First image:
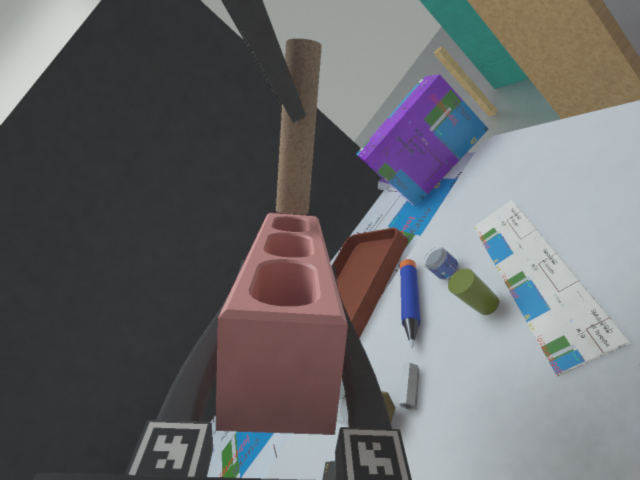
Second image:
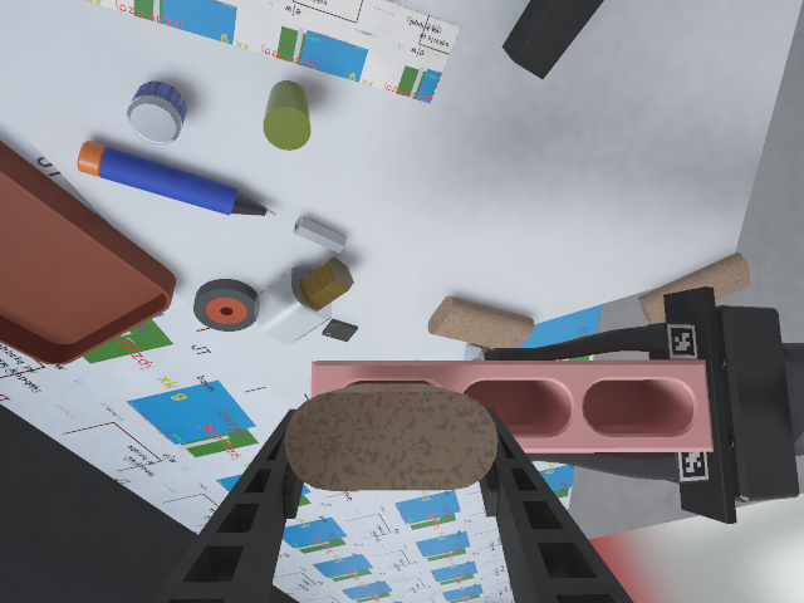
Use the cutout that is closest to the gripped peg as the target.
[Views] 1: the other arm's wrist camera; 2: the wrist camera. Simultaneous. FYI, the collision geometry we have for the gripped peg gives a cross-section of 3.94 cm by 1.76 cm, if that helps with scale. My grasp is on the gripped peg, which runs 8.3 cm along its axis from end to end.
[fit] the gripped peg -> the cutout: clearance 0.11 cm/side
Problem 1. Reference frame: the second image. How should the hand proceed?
It's lined up and straight, so guide it straight in.
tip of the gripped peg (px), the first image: [292, 208]
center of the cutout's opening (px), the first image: [291, 223]
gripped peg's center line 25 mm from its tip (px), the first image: [295, 164]
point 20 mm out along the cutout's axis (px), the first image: [293, 188]
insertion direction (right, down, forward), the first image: [-0.08, 0.97, 0.23]
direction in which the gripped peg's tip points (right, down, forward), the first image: [-0.08, 0.97, 0.23]
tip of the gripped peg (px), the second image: [391, 409]
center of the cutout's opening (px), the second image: [391, 407]
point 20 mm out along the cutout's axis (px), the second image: [391, 411]
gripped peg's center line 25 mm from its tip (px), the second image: [391, 415]
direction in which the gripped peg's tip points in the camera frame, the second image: [-0.02, 0.15, 0.99]
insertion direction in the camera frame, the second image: [-0.02, 0.15, 0.99]
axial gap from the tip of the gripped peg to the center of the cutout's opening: 8.7 mm
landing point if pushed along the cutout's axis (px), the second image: [391, 407]
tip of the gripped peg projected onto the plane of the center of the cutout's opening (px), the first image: [291, 223]
